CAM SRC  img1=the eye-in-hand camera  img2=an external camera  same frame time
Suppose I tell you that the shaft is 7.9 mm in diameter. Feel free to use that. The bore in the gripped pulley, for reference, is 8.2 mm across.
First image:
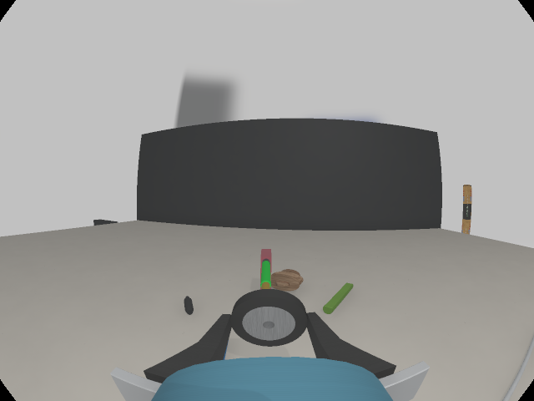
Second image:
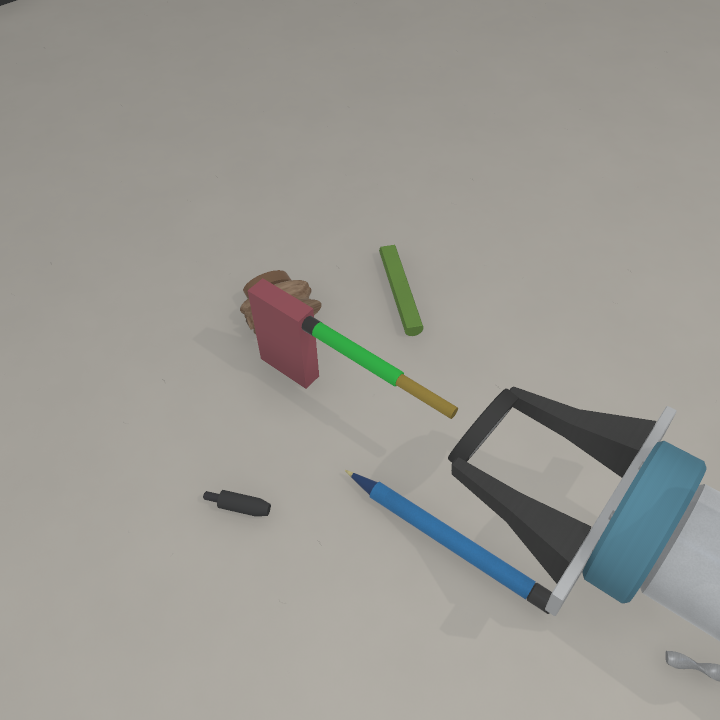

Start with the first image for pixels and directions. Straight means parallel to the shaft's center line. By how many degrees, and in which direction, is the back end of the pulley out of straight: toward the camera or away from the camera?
11.7°, away from the camera
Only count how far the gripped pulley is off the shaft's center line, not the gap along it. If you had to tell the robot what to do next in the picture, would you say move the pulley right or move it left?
I'd say move it left.
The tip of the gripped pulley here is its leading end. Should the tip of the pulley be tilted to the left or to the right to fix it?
The tip should be tilted to the left.
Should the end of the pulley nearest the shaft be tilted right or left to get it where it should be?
left
